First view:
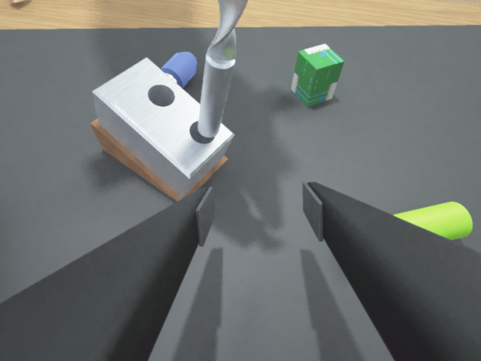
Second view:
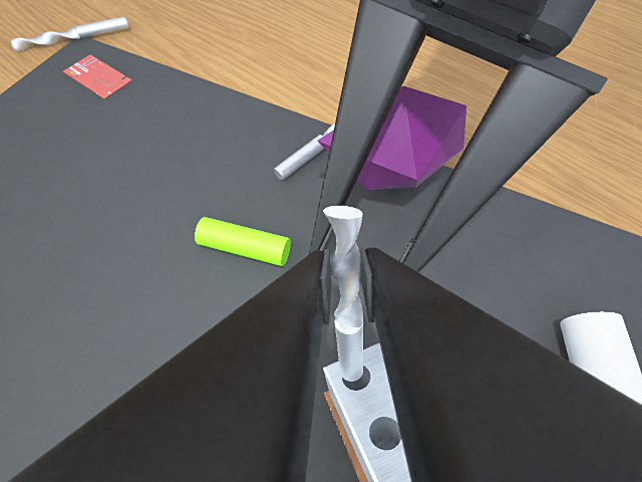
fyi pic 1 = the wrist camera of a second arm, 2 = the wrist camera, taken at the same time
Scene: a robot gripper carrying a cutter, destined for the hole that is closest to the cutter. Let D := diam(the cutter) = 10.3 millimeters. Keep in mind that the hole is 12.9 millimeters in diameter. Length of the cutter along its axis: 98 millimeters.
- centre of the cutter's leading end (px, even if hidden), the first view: [208, 129]
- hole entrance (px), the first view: [202, 131]
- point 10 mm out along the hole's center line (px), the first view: [206, 120]
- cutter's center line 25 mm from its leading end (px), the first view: [214, 93]
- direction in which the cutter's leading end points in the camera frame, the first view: [-0.19, 0.44, 0.88]
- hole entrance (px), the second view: [356, 376]
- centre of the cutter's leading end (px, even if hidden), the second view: [351, 370]
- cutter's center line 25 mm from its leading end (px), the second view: [350, 344]
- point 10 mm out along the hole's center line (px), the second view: [354, 364]
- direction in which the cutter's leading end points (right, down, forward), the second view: [0.08, 0.67, 0.74]
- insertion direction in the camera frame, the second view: [0.14, 0.74, 0.66]
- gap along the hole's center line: 3.1 mm
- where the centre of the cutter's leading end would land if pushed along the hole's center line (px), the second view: [352, 374]
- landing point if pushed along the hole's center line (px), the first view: [207, 132]

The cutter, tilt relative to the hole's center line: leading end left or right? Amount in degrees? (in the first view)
6.9° right

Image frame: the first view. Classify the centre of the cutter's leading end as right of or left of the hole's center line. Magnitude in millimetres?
2.0 mm right

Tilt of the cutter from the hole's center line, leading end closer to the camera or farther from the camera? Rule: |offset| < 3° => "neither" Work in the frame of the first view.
neither

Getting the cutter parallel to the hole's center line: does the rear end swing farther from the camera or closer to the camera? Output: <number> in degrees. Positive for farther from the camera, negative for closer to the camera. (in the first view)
-1.8
